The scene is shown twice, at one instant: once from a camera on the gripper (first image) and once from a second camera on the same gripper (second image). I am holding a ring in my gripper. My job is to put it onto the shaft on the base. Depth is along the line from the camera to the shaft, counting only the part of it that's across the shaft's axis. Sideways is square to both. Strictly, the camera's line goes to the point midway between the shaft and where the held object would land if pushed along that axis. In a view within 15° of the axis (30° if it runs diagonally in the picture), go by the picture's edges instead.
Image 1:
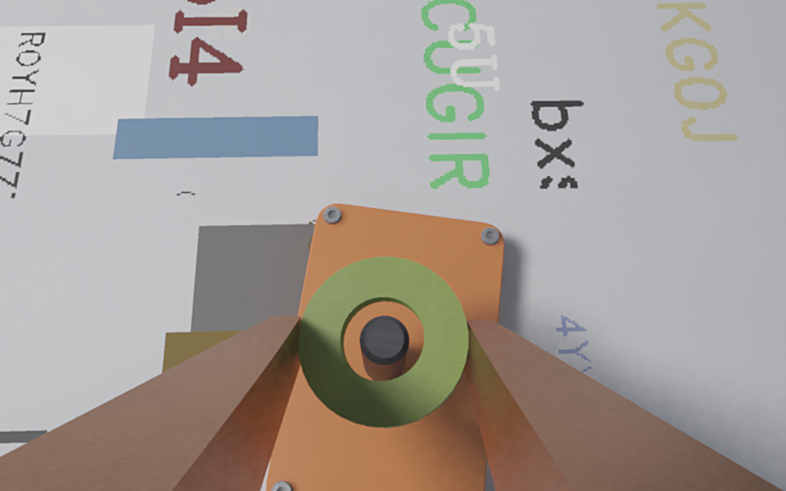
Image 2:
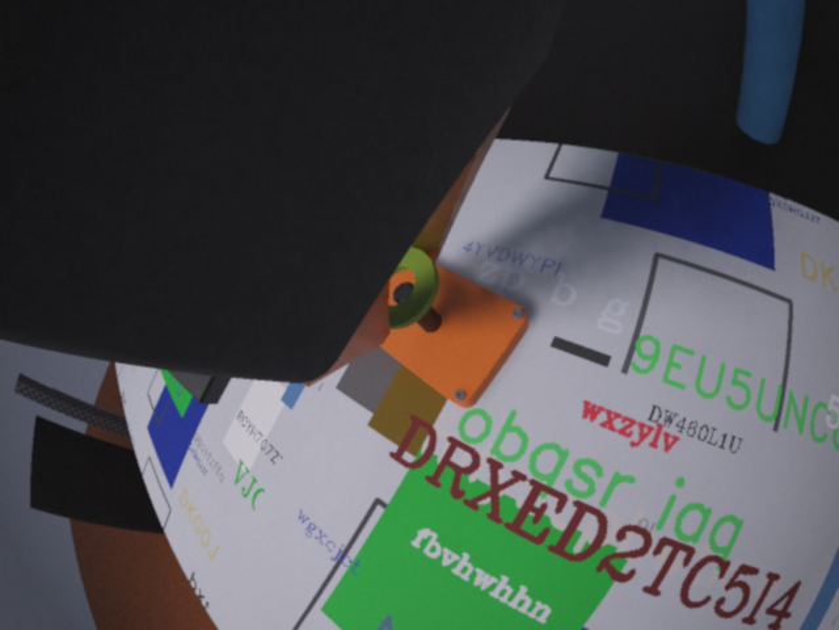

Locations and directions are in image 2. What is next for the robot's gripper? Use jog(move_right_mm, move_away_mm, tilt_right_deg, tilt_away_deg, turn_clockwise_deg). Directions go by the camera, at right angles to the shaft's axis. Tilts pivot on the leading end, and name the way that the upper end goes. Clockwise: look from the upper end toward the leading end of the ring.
jog(-0.4, 1.2, 7, 3, 0)
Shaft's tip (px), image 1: (384, 338)
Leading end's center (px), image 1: (384, 341)
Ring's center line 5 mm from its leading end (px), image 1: (381, 338)
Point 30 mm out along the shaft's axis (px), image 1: (385, 312)
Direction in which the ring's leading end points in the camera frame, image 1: [0.11, 0.32, 0.94]
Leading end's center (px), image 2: (401, 289)
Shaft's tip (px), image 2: (402, 291)
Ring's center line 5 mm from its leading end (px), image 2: (396, 285)
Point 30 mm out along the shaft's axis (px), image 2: (371, 258)
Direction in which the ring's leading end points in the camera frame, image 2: [0.48, 0.32, 0.82]
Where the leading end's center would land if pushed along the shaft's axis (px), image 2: (404, 291)
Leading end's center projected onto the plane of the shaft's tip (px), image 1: (384, 343)
